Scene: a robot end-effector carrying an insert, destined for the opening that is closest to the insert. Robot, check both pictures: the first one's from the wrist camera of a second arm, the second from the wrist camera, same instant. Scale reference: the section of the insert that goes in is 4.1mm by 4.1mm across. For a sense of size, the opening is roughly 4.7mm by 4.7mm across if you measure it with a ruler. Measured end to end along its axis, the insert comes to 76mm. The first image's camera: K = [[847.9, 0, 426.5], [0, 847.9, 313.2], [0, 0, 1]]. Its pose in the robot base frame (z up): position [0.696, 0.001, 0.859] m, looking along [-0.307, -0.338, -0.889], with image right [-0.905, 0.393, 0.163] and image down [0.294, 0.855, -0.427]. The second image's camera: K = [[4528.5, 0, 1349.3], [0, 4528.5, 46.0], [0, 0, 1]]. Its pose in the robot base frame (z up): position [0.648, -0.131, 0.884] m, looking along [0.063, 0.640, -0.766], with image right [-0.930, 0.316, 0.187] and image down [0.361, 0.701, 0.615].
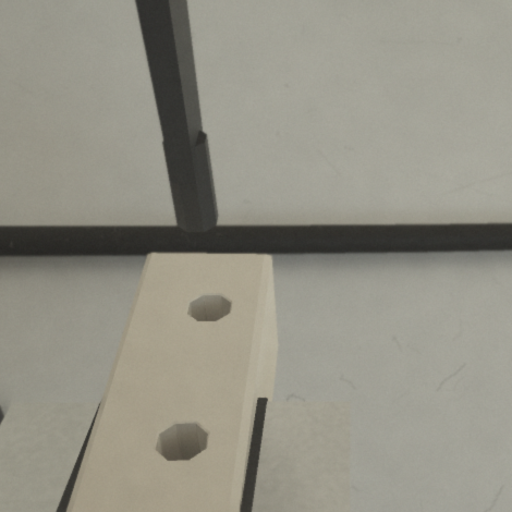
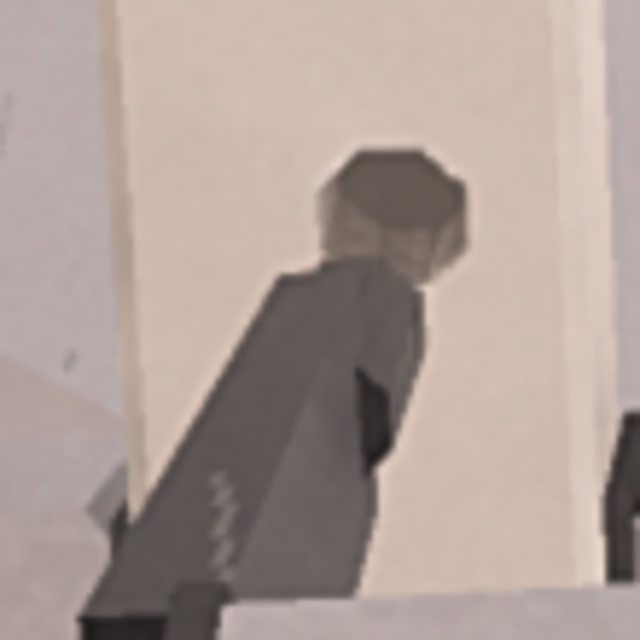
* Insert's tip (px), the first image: (198, 221)
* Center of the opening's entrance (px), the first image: (209, 306)
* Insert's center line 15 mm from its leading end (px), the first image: (177, 89)
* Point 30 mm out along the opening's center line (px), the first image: (175, 55)
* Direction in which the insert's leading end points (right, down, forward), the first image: [-0.04, 0.76, 0.64]
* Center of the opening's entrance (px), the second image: (391, 219)
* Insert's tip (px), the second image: (357, 320)
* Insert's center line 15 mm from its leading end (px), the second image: (292, 487)
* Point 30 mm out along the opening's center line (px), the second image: (289, 537)
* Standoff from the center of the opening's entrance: 11.6 mm
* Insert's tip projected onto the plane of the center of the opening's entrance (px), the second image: (391, 213)
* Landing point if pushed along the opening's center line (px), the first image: (209, 305)
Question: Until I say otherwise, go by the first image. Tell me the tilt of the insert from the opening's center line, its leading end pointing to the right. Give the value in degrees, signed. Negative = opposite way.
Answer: +1
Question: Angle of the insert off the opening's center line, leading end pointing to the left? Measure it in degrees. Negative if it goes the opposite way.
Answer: -1
